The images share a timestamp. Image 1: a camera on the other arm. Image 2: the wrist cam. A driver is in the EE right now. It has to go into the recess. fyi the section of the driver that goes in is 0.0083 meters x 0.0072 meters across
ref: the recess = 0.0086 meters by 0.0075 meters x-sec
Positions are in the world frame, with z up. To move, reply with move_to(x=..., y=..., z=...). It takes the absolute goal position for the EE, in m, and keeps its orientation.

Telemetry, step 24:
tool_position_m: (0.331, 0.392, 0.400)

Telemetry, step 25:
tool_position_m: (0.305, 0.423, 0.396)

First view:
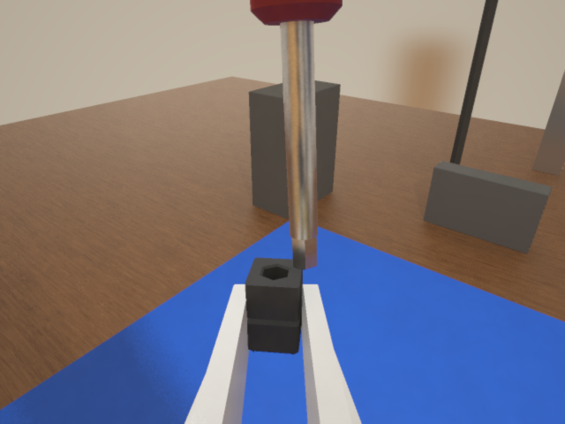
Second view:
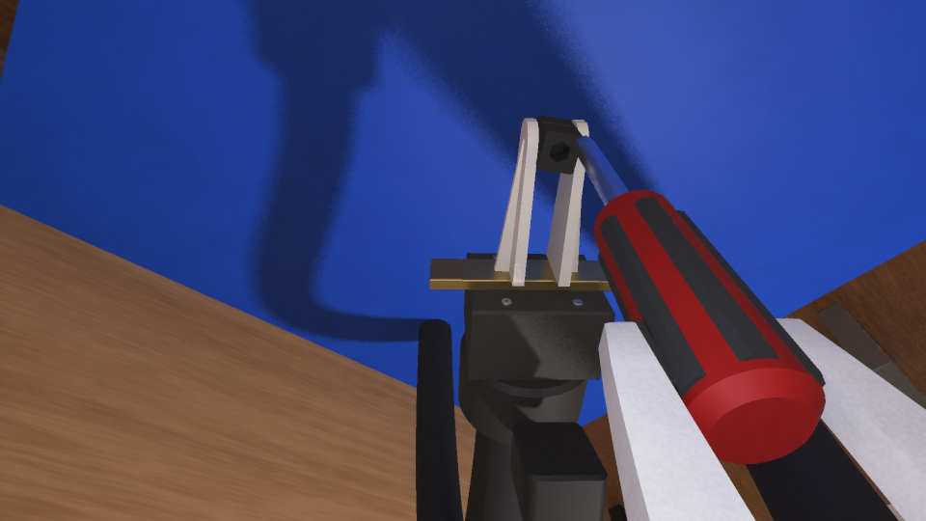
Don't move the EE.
move_to(x=0.305, y=0.423, z=0.396)
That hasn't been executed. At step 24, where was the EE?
(0.331, 0.392, 0.400)
